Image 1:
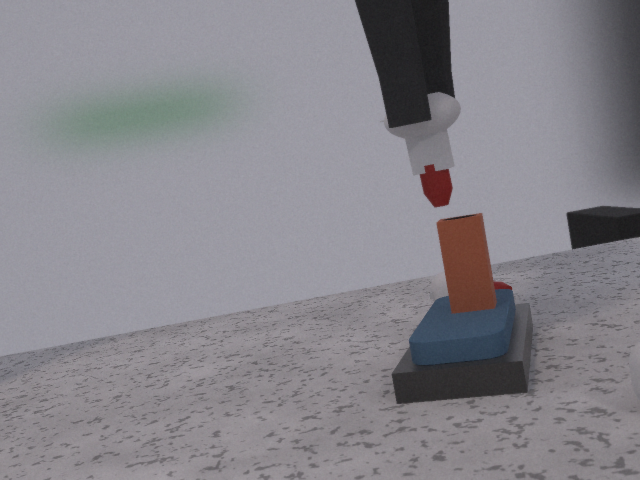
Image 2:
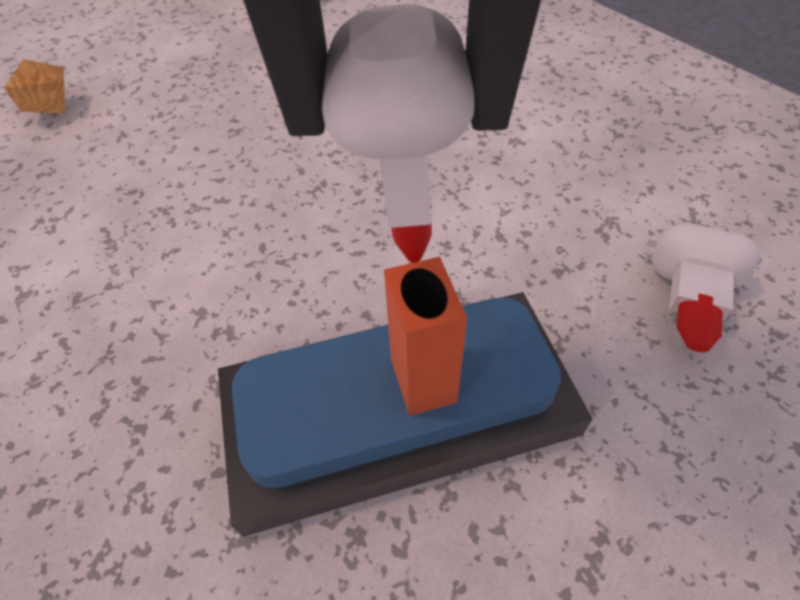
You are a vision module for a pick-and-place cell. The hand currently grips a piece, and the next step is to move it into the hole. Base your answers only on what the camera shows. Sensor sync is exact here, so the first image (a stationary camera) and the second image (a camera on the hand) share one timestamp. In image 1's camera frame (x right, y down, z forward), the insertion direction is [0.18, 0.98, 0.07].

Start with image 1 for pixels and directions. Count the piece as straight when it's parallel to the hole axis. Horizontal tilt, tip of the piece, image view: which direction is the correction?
Left
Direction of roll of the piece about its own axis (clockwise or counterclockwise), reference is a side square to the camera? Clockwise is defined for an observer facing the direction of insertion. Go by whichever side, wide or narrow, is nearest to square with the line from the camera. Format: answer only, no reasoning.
Clockwise
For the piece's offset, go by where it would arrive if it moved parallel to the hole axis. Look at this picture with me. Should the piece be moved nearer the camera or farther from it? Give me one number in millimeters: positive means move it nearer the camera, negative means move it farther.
+0.7 mm
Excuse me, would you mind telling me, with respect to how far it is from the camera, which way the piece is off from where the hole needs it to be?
Too far from the camera
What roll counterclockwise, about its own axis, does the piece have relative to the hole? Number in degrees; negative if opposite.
-14
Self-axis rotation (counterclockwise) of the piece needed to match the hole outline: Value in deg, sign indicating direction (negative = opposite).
14
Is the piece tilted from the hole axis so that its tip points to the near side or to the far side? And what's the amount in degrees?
3 degrees to the far side
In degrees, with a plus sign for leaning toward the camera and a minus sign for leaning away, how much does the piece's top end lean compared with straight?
+3°
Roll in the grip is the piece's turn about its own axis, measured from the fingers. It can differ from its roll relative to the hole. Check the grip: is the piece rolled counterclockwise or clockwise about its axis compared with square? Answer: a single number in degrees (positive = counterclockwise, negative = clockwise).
1
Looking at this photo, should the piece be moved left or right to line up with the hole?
It should be moved right.
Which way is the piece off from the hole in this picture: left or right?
left
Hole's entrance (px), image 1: (459, 217)
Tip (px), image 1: (441, 205)
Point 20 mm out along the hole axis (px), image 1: (451, 169)
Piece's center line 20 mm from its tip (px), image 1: (431, 158)
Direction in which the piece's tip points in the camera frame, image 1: [0.23, 0.97, 0.11]
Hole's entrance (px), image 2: (423, 292)
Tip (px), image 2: (414, 251)
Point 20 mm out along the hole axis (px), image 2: (424, 223)
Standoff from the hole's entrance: 5.9 mm
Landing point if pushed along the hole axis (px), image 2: (414, 270)
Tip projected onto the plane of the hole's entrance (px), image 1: (443, 220)
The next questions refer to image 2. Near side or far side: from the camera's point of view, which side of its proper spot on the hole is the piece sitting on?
Far side
